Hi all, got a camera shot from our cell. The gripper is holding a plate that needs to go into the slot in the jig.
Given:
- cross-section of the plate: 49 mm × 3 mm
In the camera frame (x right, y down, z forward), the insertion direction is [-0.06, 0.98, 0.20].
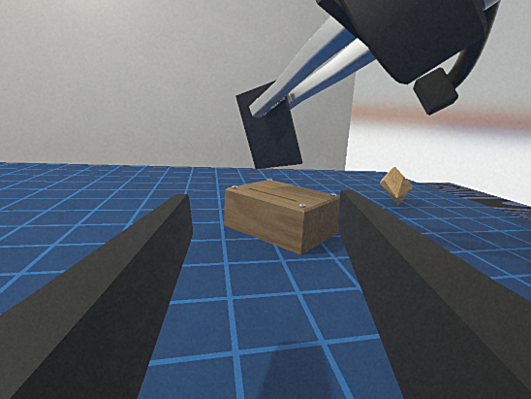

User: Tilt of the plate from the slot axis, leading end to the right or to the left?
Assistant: right
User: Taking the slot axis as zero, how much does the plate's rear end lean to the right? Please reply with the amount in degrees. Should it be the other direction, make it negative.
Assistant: -18
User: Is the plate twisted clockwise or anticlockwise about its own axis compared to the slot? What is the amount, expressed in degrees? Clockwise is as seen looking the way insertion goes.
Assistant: 3 degrees clockwise
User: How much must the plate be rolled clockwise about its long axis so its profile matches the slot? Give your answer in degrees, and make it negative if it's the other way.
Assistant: -3
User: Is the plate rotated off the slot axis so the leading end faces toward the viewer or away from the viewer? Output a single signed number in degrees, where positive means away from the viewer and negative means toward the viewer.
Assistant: -1
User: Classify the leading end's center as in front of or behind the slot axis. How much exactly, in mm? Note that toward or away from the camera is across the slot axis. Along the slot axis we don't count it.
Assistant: Can't tell exactly from this view: probably between 4.0 mm in front and 10.0 mm behind. A closer look or another angle would help.
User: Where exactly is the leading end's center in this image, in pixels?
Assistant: (277, 166)
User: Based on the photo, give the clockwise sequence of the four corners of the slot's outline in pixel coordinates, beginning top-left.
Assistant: (247, 188), (251, 188), (299, 200), (296, 201)
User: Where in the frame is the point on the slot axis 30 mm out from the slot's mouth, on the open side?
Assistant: (274, 157)
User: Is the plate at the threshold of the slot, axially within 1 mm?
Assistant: no
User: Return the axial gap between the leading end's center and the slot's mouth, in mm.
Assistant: 23.0
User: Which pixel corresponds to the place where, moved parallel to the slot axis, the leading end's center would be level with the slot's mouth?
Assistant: (275, 194)
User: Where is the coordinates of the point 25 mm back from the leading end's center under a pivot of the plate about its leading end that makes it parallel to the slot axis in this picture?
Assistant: (279, 134)
